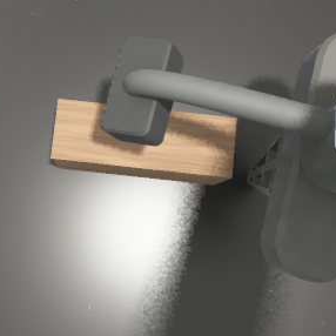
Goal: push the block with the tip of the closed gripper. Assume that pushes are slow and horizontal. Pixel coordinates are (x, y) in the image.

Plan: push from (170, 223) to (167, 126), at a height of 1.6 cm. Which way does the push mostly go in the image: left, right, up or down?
up

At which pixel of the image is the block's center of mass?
(141, 145)

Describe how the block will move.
It slides, and turns counterclockwise by about 40° (seen from above).
